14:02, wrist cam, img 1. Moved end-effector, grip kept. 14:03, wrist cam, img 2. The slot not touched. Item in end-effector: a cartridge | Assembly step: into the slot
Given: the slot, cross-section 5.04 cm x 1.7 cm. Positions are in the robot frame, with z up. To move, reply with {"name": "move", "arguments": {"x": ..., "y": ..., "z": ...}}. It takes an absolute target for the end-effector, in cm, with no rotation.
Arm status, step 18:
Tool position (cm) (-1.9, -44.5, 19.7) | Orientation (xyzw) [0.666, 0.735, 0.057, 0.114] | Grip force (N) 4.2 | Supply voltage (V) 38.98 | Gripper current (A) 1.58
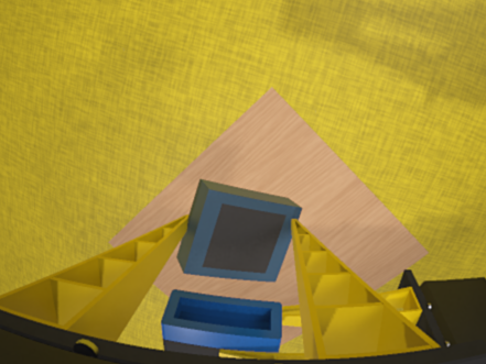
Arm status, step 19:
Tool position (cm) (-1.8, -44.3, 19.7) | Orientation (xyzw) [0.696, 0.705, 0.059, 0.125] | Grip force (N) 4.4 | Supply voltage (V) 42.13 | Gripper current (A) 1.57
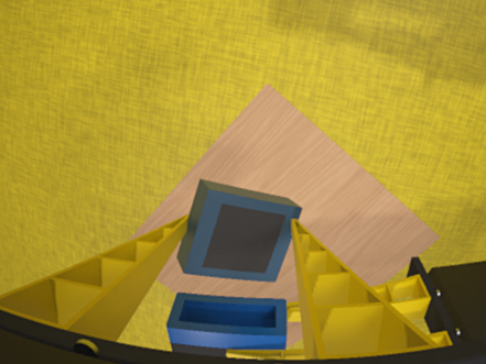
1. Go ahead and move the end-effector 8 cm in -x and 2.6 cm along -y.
{"name": "move", "arguments": {"x": -9.8, "y": -46.9, "z": 19.7}}

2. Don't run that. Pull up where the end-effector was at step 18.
(-1.9, -44.5, 19.7)
